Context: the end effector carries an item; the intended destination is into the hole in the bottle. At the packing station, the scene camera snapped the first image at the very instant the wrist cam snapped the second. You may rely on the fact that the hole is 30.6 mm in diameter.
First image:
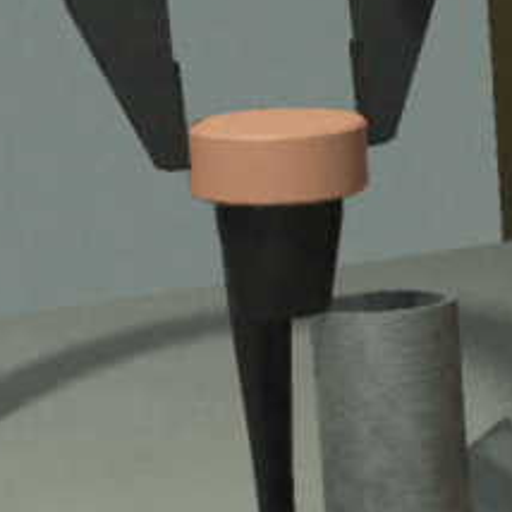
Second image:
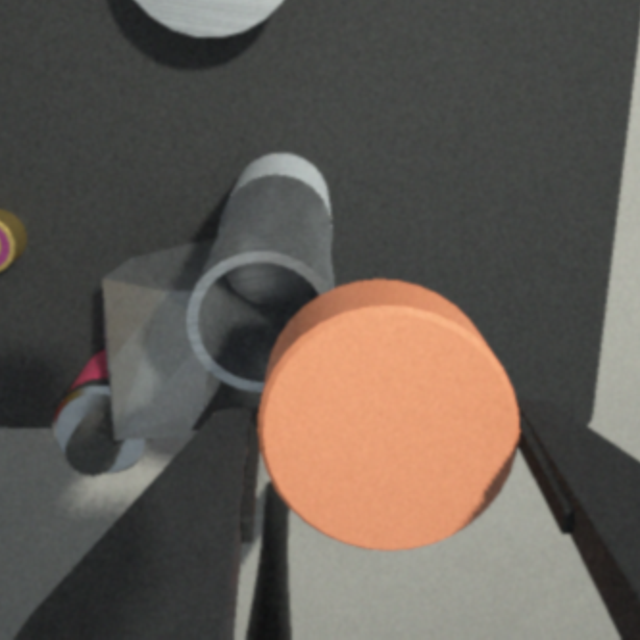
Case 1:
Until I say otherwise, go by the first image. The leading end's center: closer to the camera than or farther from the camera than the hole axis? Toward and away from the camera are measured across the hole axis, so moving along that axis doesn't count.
Closer
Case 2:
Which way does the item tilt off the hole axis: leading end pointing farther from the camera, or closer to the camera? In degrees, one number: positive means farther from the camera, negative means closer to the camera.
5
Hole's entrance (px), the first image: (382, 301)
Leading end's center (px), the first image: (282, 307)
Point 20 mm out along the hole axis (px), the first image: (376, 219)
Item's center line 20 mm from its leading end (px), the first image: (279, 226)
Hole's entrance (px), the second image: (262, 323)
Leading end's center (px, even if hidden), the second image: (367, 331)
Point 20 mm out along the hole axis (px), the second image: (255, 367)
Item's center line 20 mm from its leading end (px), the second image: (374, 368)
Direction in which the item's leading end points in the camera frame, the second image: [0.04, -0.13, 0.99]
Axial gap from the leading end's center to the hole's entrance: 1.3 mm
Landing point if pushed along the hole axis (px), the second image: (367, 329)
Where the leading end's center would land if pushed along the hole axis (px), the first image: (282, 312)
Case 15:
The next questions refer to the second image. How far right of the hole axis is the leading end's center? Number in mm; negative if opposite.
24.5
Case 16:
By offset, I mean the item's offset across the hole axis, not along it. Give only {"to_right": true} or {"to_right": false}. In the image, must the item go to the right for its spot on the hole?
{"to_right": false}
